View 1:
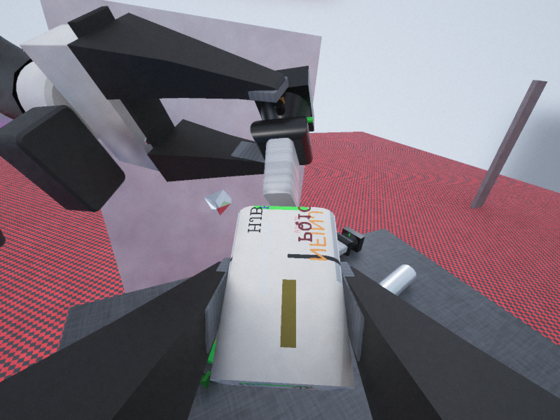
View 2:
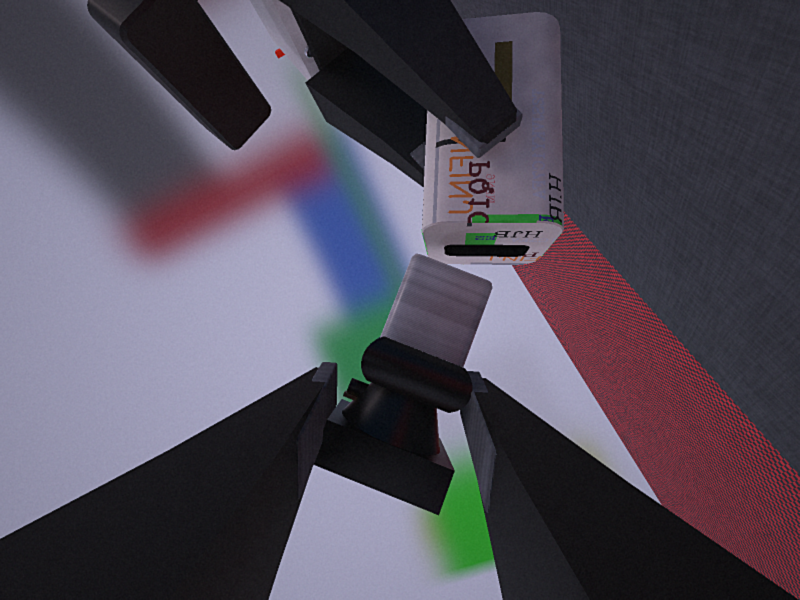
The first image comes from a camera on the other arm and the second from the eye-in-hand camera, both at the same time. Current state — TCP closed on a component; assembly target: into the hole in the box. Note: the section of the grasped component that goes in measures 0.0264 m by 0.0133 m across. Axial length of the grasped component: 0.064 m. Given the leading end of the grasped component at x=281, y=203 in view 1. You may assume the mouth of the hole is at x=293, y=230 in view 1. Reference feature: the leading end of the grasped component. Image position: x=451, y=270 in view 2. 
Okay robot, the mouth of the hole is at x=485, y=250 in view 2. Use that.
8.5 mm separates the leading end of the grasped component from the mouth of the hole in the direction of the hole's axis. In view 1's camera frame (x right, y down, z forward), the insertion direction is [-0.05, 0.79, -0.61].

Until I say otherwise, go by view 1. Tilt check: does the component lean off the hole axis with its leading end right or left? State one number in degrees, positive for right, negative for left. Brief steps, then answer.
Leading end at x=281, y=203
50 mm back along its center line: x=285, y=117
If it were straight, that would be at x=284, y=138
The difference has a component of 1.0 px right
At about 1.74 px/mm, that's 1.0 / 1.74 = 0.6 mm
Its tail end leans asin(0.6 / 50) = 1° that way, so its leading end points left
So: -1

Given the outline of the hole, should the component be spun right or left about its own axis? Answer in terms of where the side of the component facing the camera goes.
Right

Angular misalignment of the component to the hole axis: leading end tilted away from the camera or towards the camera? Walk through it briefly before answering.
Leading end at x=281, y=203
50 mm back along its center line: x=285, y=117
If it were straight, that would be at x=284, y=138
The difference has a component of 23.5 px towards the camera
At about 1.49 px/mm, that's 23.5 / 1.49 = 15.8 mm
Its tail end leans asin(15.8 / 50) = 18° that way, so its leading end points away from the camera
So: Away

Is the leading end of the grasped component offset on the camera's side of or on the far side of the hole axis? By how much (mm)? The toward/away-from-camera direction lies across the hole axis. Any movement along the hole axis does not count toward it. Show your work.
View 1: leading end at x=281, y=203, hole at x=293, y=230
View 2: leading end at x=451, y=270, hole at x=485, y=250
Let g be the gap along the axis, d the offset away from view 1's camera, and s the offset to the right in view 1
s ≈ -6.1 mm
In view 1 it looks 13.0 mm out along the axis: 0.85 g - 0.53 d - 0.02 s = 13.0
In view 2 it looks -10.3 mm across the axis (right is positive): 1.0 d - 0.09 s = -10.3
Solving: g = 8.4 mm, d = -10.8 mm
So: 10.8 mm to the camera's side

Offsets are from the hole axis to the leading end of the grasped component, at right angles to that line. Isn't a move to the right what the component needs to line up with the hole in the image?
Yes

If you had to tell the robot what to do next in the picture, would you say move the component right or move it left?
I'd say move it right.

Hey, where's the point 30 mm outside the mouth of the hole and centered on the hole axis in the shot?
x=293, y=185

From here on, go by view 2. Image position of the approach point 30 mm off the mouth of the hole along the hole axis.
x=483, y=341

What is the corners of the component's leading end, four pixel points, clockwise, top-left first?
x=415, y=252, x=494, y=282, x=483, y=287, x=413, y=260

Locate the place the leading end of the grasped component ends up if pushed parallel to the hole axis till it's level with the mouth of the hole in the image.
x=452, y=245

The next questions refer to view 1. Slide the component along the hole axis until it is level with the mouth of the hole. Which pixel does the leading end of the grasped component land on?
x=281, y=217

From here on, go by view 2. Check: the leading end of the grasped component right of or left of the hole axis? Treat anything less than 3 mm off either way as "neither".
Left

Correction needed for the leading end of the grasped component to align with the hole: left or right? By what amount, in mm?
10.6 mm right

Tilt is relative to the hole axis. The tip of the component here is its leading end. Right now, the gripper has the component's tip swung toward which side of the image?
Right

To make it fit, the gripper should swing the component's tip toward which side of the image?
Left
